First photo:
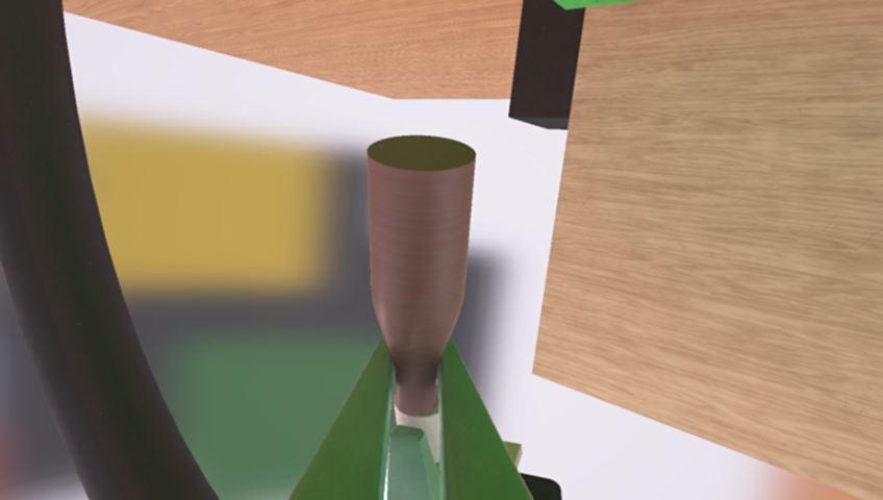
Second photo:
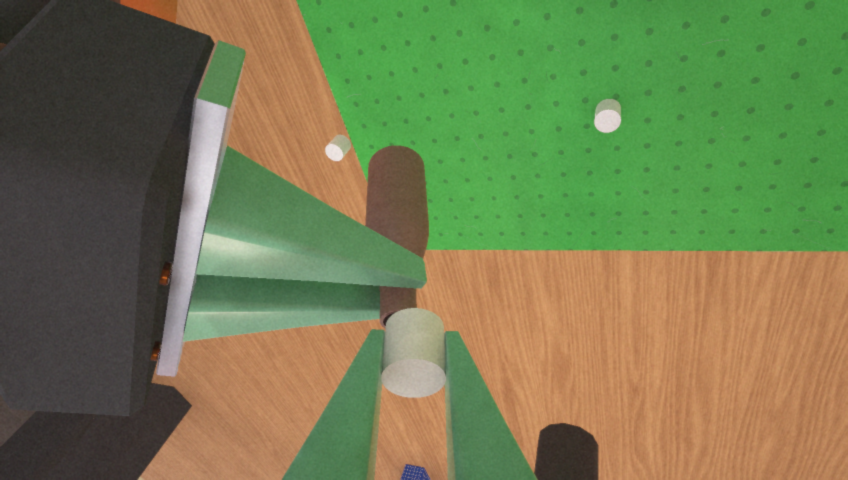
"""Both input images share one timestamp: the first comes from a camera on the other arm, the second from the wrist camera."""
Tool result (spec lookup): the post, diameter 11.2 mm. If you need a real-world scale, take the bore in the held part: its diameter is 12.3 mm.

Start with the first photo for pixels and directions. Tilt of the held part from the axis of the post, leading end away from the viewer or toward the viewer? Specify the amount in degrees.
away, 6.3 degrees

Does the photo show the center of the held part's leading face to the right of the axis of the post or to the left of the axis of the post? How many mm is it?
right, 2 mm

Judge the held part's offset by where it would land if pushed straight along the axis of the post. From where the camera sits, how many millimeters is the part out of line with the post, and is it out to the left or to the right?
2 mm, to the right

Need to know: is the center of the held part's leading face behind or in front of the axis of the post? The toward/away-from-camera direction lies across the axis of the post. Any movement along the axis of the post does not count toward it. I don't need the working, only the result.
behind

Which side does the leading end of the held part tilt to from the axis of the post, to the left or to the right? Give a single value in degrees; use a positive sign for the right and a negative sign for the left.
-6.4

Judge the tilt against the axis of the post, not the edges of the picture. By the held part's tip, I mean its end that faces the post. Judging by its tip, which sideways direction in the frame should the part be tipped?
Right

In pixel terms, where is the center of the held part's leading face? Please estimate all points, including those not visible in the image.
[422, 395]

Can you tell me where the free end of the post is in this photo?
[415, 400]

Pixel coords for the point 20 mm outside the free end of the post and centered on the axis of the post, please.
[413, 448]

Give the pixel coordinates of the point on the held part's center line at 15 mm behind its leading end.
[427, 435]

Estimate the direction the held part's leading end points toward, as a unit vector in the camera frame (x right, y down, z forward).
[-0.07, -0.91, -0.40]

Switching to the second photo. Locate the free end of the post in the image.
[398, 321]

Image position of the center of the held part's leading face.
[414, 327]

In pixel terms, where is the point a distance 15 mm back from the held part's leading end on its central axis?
[413, 370]

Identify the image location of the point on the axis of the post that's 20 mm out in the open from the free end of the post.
[399, 385]

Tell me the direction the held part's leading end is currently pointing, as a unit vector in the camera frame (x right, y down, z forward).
[0.00, -0.62, 0.78]

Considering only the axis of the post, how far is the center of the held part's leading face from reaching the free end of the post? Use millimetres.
2 mm

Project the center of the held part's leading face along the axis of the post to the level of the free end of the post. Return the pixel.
[414, 320]

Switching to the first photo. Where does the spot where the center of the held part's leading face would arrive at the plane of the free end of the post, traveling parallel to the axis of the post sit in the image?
[423, 389]
